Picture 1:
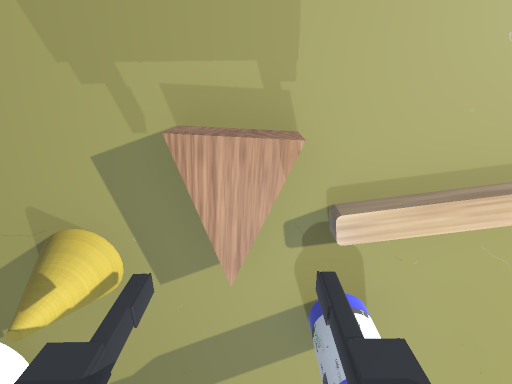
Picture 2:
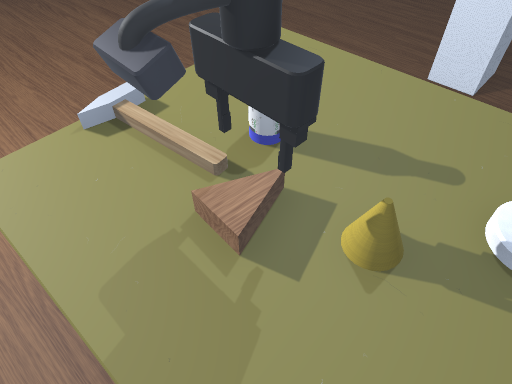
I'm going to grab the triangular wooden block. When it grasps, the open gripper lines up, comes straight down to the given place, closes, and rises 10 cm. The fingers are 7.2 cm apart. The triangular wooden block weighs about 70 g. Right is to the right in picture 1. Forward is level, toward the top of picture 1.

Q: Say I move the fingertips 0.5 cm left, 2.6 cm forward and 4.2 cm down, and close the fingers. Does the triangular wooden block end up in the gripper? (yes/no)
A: no

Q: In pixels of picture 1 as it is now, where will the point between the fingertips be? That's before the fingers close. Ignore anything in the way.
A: (229, 193)
